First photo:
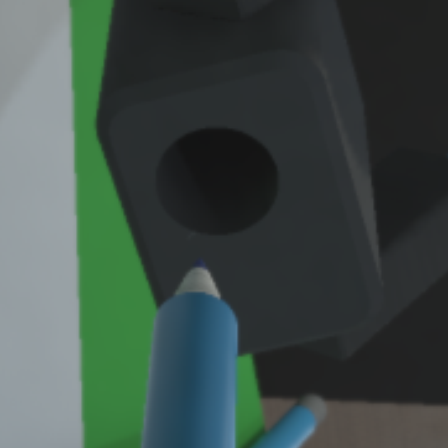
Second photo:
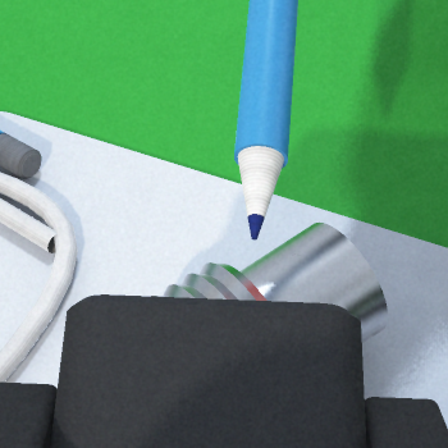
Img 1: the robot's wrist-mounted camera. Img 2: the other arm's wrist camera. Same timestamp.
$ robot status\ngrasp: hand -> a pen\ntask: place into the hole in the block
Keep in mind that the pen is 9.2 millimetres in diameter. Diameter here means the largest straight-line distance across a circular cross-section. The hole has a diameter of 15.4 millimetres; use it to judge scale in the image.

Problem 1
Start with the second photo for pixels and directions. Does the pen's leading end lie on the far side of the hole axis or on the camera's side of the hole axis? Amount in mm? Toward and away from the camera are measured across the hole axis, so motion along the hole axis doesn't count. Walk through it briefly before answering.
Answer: The second photo: leading end at [254, 238], hole at [253, 339]
The first photo: leading end at [199, 262], hole at [216, 182]
Let g be the gap along the axis, d the offset away from the second photo's camera, and s the offset to the right in the second photo
s ≈ -0.2 mm
In the second photo it looks 16.1 mm out along the axis: 0.93 g - 0.37 d = 16.1
In the first photo it looks -1.7 mm across the axis (right is positive): -0.97 d - 0.25 s = -1.7
Solving: g = 18.0 mm, d = 1.8 mm
Answer: far side, 1.8 mm
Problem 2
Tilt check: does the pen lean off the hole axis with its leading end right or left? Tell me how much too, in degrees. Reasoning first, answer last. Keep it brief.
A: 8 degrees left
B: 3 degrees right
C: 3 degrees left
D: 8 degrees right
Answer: Leading end at [254, 238]
30 mm back along its center line: [266, 88]
If it were straight, that would be at [256, 89]
The difference has a component of 9.8 px right
At about 5.61 px/mm, that's 9.8 / 5.61 = 1.7 mm
Its rear end leans asin(1.7 / 30) = 3° that way, so its leading end points left
Answer: C
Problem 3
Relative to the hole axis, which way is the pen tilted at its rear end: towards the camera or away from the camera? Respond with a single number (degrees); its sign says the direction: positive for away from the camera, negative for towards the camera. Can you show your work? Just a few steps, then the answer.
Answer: Leading end at [254, 238]
30 mm back along its center line: [266, 88]
If it were straight, that would be at [256, 89]
The difference has a component of 0.7 px towards the camera
At about 3.3 px/mm, that's 0.7 / 3.3 = 0.2 mm
Its rear end leans asin(0.2 / 30) = 0° that way
Answer: 0
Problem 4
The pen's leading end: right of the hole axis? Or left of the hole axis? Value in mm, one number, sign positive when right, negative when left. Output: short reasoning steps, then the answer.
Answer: Leading end at [254, 238], hole at [253, 339]
Gap along the axis ≈ 18.1 mm
Pushed straight in, it lands at [252, 344]
Its miss has a component of 1.2 px left
Scale that way ≈ 6.58 px/mm
Offset = 1.2 / 6.58 = 0.2 mm
Answer: -0.2
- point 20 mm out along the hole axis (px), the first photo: [214, 266]
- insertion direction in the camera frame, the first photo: [0.07, -0.53, 0.84]
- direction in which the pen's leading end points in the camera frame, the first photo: [0.07, -0.48, 0.87]
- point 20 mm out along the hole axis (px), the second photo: [255, 222]
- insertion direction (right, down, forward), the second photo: [-0.04, 0.84, -0.54]
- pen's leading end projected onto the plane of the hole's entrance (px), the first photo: [202, 186]
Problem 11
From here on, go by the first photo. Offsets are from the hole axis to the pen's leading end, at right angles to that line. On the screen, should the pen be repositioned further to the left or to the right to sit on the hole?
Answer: It should be repositioned further to the right.
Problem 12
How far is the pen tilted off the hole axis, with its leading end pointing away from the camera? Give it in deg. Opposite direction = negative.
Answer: 3
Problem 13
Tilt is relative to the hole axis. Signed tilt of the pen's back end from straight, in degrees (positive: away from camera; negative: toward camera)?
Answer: -3°
